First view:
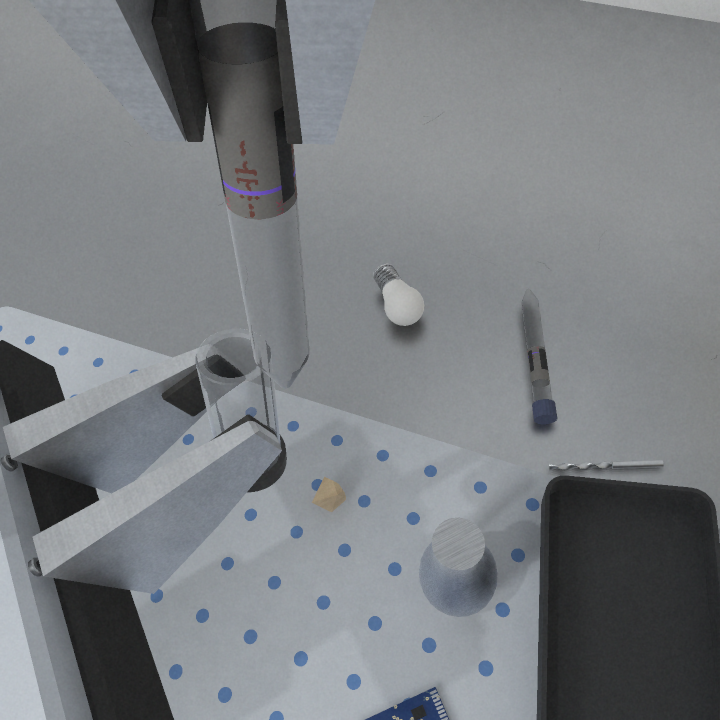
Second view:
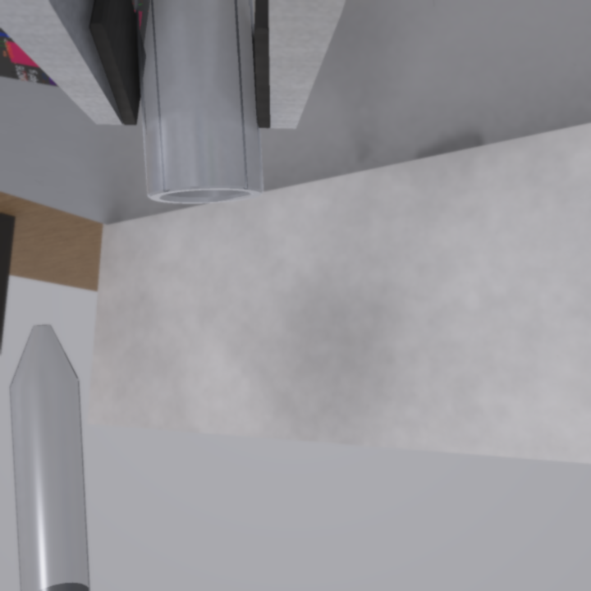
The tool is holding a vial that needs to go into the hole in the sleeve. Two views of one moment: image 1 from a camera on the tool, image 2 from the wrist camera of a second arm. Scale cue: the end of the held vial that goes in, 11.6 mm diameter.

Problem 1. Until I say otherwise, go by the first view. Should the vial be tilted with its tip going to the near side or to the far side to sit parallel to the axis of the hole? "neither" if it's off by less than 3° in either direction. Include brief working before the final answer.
If it were straight, the vial would be seen about 39° from end-on
It's seen about 38° from end-on
Its rear end leans 39 - 38 = 1° to the near side, so its tip points to the far side
So: neither
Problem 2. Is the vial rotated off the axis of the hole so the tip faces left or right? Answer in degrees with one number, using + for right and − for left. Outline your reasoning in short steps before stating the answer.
Tip at (285, 383)
50 mm back along its center line: (261, 196)
If it were straight, that would be at (269, 191)
The difference has a component of 8.7 px left
At about 6.17 px/mm, that's 8.7 / 6.17 = 1.4 mm
Its rear end leans asin(1.4 / 50) = 2° that way, so its tip points right
So: +2
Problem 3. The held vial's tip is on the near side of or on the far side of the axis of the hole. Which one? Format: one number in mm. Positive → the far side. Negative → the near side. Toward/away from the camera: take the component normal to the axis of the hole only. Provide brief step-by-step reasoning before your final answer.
The first view: tip at (285, 383), hole at (233, 354)
The second view: tip at (42, 325), hole at (206, 196)
Let g be the gap along the axis, d the offset away from the first view's camera, and s the offset to the right in the first view
s ≈ 11.5 mm
In the first view it looks -8.0 mm out along the axis: 0.67 g + 0.75 d - 0.03 s = -8.0
In the second view it looks 21.8 mm out along the axis: 0.99 g + 0.02 d + 0.13 s = 21.8
Solving: g = 21.1 mm, d = -29.1 mm
So: -29.1
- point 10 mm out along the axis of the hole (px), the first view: (228, 329)
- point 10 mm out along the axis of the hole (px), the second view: (210, 253)
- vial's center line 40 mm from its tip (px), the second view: (53, 544)
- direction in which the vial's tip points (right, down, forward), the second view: [-0.04, -1.00, -0.02]
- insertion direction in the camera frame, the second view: [-0.05, -1.00, -0.05]
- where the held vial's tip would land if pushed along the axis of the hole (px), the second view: (32, 207)
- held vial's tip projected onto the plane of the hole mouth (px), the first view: (290, 437)
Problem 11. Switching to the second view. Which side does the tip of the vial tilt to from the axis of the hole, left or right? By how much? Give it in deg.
right, 1°
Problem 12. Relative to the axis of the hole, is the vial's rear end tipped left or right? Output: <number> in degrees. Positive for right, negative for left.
-1
